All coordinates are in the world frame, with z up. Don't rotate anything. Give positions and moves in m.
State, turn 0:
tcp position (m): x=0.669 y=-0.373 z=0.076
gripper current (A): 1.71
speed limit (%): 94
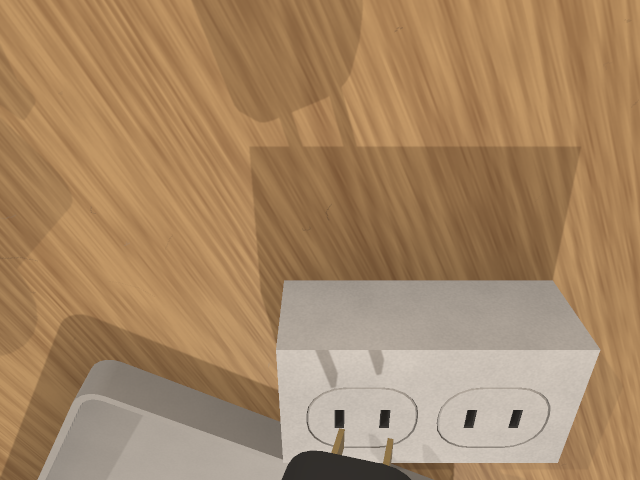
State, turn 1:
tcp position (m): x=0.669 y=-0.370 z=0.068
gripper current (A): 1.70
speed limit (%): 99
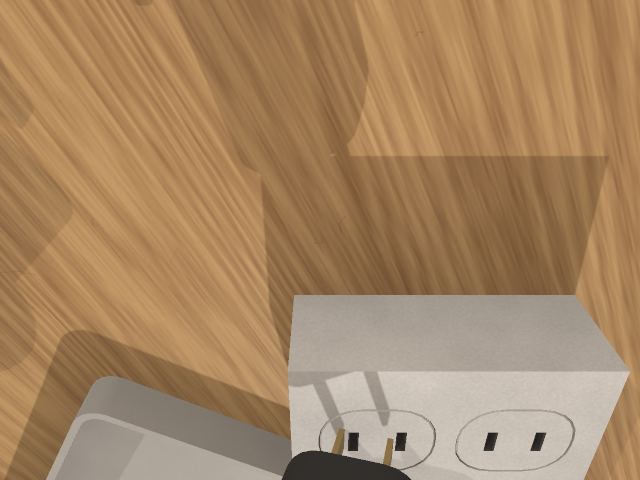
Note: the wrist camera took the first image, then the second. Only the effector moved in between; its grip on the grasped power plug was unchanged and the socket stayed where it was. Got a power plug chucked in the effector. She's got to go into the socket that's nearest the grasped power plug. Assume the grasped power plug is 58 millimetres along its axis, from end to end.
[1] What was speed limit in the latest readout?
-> 99%
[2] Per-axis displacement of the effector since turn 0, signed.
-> x=0.000 y=0.003 z=-0.008
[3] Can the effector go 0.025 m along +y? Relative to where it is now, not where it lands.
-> x=0.000 y=0.025 z=0.000
